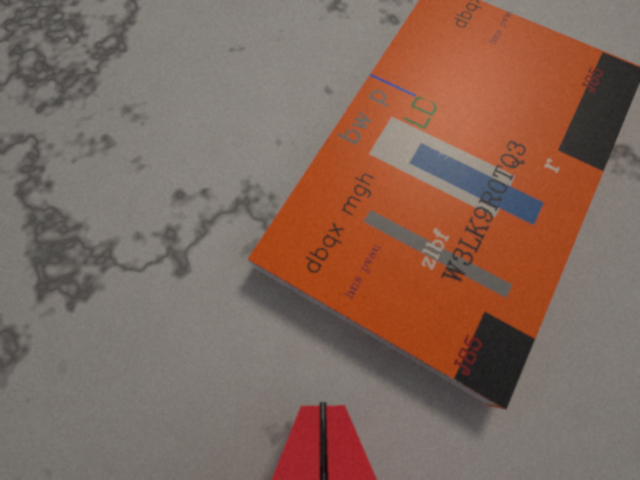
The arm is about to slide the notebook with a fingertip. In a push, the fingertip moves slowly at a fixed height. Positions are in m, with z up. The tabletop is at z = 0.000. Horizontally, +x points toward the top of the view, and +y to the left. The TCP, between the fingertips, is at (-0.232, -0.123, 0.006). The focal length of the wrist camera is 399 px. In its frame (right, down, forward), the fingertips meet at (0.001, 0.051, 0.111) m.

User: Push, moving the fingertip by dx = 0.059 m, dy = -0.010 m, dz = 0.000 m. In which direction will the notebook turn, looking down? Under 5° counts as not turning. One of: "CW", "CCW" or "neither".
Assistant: CW

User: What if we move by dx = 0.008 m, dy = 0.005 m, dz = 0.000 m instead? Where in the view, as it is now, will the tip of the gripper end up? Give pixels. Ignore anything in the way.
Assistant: (304, 391)

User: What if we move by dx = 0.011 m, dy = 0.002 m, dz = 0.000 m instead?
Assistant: (317, 378)

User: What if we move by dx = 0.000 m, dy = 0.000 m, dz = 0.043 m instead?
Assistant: (323, 450)
